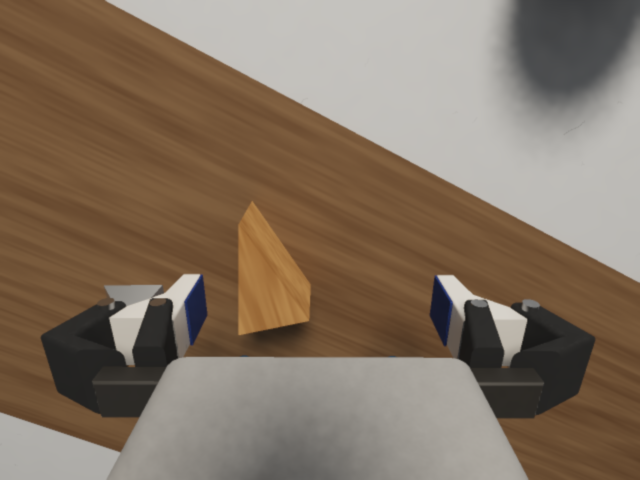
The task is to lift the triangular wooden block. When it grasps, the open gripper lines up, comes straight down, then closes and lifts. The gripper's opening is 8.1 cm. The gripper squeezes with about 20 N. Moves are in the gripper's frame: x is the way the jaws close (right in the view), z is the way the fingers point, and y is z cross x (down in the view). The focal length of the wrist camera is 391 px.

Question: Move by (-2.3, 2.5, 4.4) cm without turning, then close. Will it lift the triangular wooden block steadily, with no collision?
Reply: Yes.

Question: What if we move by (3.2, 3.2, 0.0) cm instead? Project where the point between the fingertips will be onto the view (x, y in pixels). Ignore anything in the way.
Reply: (399, 367)

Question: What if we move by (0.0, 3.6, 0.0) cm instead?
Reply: (318, 376)

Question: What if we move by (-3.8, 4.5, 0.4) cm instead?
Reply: (226, 386)

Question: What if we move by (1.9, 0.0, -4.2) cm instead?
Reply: (391, 376)
